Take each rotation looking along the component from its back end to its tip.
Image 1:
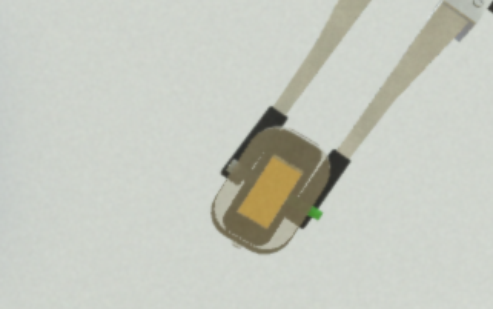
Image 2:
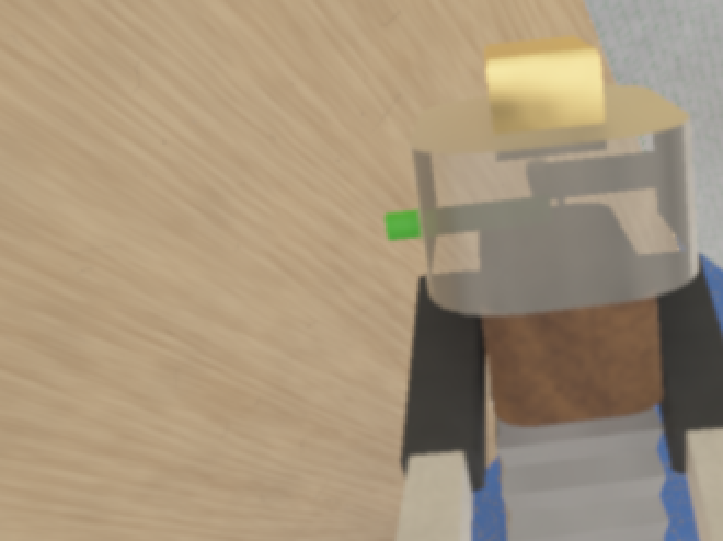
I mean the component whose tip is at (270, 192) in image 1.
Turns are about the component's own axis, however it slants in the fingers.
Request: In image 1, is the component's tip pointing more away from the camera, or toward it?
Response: Toward

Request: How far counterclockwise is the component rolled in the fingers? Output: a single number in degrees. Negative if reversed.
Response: -4
